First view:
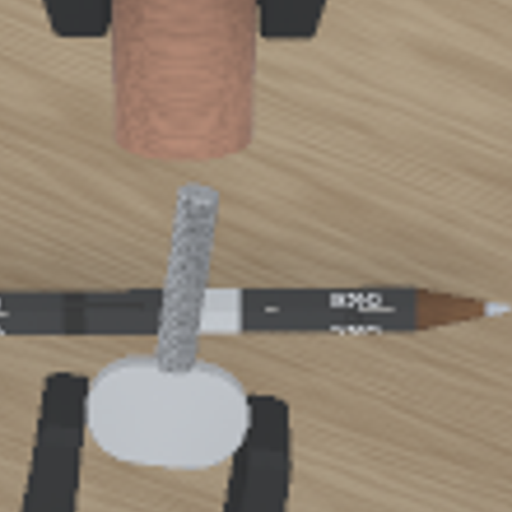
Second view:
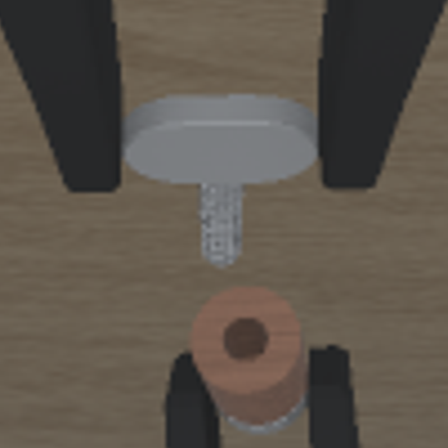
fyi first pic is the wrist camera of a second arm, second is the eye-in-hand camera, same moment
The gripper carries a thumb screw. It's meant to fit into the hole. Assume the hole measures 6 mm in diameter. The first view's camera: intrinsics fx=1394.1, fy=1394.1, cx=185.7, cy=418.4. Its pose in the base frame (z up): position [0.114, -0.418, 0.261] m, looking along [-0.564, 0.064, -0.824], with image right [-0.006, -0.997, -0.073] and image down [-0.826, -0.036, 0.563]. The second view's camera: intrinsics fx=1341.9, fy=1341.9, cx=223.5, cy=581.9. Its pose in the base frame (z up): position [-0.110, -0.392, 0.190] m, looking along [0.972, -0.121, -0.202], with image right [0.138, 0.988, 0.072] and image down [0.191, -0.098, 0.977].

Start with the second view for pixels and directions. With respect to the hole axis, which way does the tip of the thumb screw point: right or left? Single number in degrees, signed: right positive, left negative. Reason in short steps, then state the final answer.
Tip at (221, 248)
30 mm back along its center line: (220, 140)
If it were straight, that would be at (185, 140)
The difference has a component of 33.0 px right
At about 9.75 px/mm, that's 33.0 / 9.75 = 3.4 mm
Its back end leans asin(3.4 / 30) = 7° that way, so its tip points left
Answer: -7
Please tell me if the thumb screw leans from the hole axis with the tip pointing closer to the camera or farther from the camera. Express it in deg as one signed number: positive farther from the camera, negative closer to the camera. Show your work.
Tip at (221, 248)
30 mm back along its center line: (220, 140)
If it were straight, that would be at (185, 140)
The difference has a component of 11.1 px closer to the camera
At about 9.1 px/mm, that's 11.1 / 9.1 = 1.2 mm
Its back end leans asin(1.2 / 30) = 2° that way, so its tip points farther from the camera
Answer: 2
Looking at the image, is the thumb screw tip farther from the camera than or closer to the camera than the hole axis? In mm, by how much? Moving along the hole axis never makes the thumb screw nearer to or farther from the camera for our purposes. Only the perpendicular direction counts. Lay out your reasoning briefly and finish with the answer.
The second view: tip at (221, 248), hole at (245, 339)
The first view: tip at (199, 191), hole at (183, 136)
Let g be the gap along the axis, d the offset away from the second view's camera, and s the offset to the right in the second view
s ≈ 0.9 mm
In the second view it looks 11.6 mm out along the axis: 0.32 g + 0.95 d - 0.01 s = 11.6
In the first view it looks 6.1 mm out along the axis: 0.95 g - 0.31 d - 0.1 s = 6.1
Solving: g = 9.5 mm, d = 9.0 mm
Answer: Farther, 9.0 mm
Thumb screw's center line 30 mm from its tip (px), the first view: (167, 416)
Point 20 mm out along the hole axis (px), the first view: (181, 308)
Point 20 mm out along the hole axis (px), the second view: (227, 287)
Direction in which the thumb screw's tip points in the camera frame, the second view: [0.00, 0.12, 0.99]
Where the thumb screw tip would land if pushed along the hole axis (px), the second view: (230, 274)
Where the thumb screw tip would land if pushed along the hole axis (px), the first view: (200, 110)
